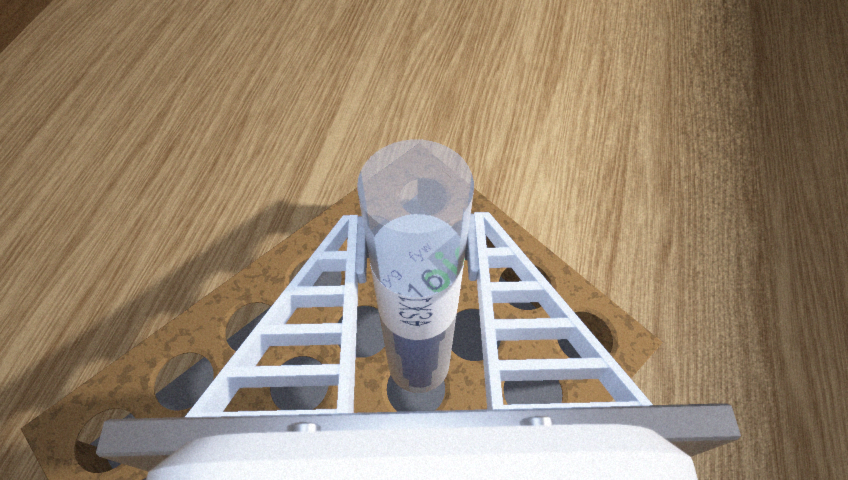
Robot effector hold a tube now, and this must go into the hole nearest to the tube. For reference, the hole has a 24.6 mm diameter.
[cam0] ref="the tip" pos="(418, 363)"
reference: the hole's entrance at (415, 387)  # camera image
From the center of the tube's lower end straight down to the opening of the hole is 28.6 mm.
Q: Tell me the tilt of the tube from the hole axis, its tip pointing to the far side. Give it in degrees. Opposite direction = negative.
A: 0

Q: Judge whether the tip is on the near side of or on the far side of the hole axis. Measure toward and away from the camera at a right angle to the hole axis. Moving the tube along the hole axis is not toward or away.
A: Far side

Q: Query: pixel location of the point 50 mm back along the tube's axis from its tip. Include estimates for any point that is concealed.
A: (417, 309)

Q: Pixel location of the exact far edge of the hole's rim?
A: (415, 358)

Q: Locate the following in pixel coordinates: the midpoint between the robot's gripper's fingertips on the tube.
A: (416, 220)

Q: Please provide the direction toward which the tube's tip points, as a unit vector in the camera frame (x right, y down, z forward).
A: [0.00, 0.51, 0.86]

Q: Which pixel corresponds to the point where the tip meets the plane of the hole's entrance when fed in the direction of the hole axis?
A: (419, 384)

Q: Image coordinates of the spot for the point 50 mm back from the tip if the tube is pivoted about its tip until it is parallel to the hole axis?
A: (417, 309)

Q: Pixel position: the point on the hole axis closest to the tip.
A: (415, 366)
